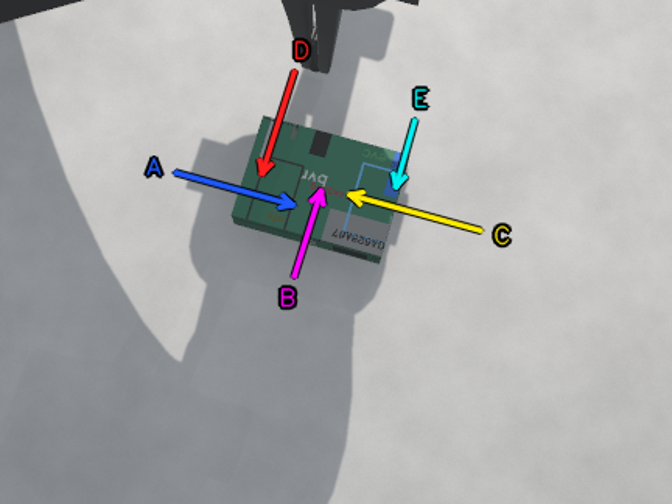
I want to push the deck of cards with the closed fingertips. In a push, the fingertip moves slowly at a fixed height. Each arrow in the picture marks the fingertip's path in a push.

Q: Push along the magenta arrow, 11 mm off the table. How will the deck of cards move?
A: It slides along with almost no turn.
